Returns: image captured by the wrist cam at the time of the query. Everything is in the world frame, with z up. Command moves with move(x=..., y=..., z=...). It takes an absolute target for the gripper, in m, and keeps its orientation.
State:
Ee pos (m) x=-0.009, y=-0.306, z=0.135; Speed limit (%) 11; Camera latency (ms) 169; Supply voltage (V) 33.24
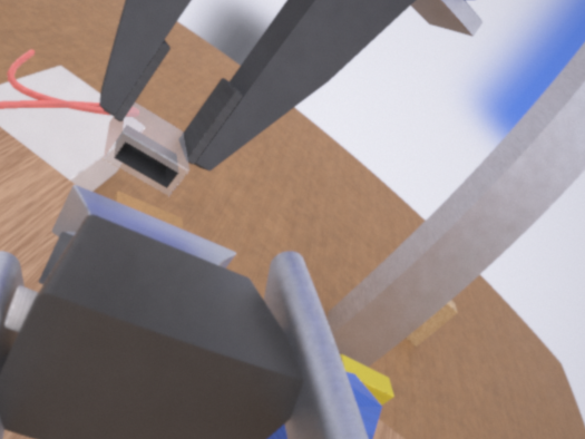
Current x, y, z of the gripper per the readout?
x=-0.009, y=-0.306, z=0.135
